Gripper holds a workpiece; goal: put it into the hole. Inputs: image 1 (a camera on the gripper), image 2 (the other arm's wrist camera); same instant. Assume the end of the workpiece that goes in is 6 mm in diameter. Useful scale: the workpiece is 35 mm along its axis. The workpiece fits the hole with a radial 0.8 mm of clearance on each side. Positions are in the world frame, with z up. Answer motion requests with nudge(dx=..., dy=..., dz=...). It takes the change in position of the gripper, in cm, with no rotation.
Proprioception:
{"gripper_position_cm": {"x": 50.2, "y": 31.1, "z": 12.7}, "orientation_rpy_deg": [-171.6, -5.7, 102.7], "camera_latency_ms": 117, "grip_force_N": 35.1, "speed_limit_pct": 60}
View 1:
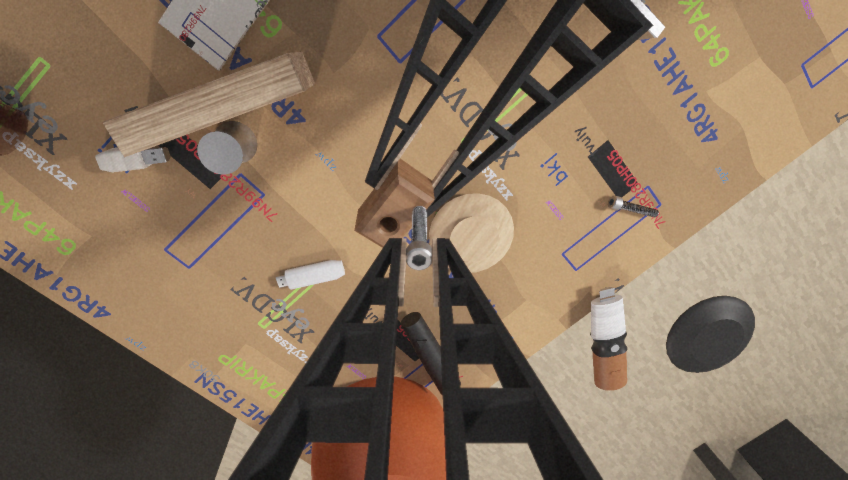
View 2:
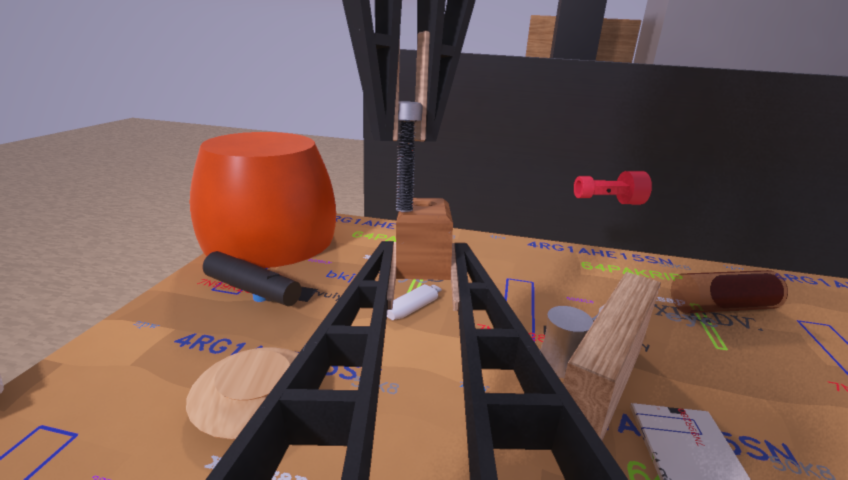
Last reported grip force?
35.1 N
